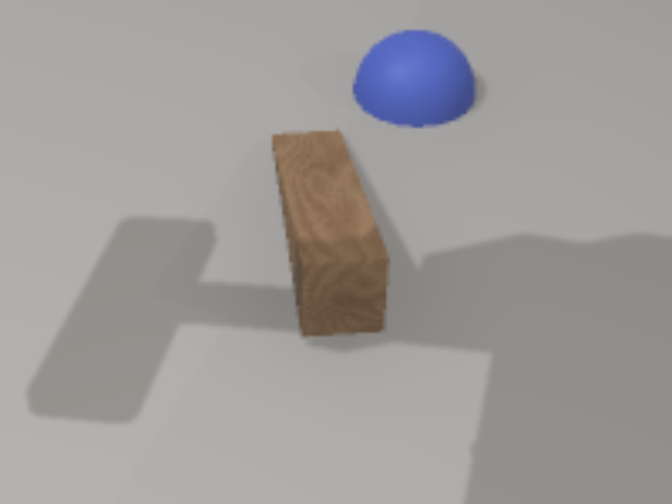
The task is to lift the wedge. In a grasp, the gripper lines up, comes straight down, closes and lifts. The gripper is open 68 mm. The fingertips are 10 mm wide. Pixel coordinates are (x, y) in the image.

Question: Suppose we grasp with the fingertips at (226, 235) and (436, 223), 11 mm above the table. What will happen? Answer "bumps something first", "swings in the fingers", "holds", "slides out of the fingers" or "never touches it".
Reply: holds
